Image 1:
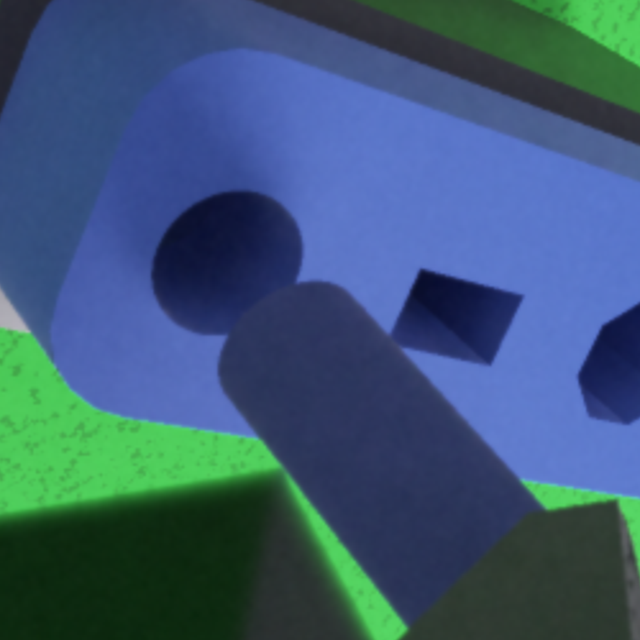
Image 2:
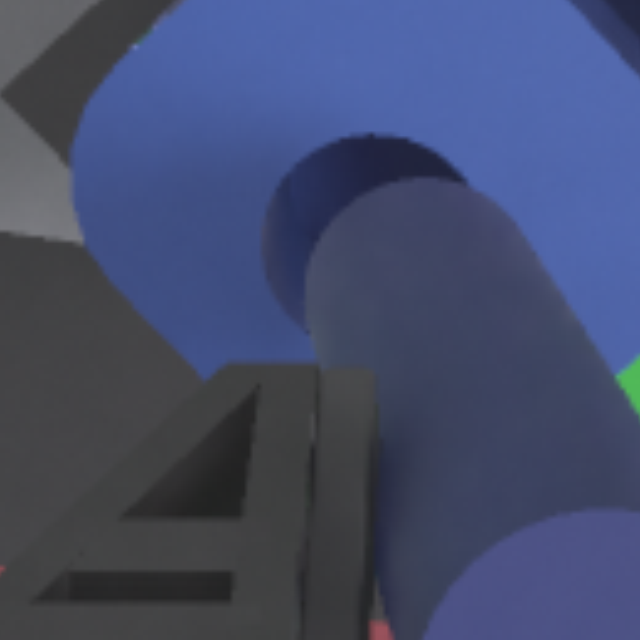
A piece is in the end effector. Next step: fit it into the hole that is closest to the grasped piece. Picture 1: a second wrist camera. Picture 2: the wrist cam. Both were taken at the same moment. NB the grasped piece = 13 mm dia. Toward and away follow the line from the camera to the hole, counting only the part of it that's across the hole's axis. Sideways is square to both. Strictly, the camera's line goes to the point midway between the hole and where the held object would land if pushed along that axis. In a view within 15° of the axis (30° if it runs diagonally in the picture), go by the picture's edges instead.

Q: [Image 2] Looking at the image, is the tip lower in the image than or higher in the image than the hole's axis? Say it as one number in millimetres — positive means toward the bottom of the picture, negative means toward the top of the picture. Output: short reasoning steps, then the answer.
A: Tip at (421, 293), hole at (374, 245)
Gap along the axis ≈ 10.1 mm
Pushed straight in, it lands at (429, 249)
Its miss has a component of 3.3 px toward the bottom of the picture
Scale that way ≈ 16.5 px/mm
Offset = 3.3 / 16.5 = 0.2 mm
=> +0.2

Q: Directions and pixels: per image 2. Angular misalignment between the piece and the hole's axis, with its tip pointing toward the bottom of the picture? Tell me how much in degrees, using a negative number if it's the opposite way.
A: 0

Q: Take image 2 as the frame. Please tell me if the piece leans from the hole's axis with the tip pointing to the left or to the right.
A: Left

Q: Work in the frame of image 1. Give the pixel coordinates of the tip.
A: (292, 347)

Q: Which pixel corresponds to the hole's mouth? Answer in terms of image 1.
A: (229, 264)

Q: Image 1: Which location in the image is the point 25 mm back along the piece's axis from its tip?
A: (455, 542)

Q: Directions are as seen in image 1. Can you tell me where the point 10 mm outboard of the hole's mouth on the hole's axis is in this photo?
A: (278, 316)

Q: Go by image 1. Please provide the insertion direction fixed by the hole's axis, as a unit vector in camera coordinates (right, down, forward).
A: [-0.56, -0.46, 0.68]

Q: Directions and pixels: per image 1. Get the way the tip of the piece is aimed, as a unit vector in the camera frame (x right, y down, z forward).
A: [-0.59, -0.57, 0.57]

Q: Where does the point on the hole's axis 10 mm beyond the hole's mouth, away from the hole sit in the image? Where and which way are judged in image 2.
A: (363, 289)

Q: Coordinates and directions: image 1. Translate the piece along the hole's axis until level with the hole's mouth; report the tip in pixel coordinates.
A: (242, 294)
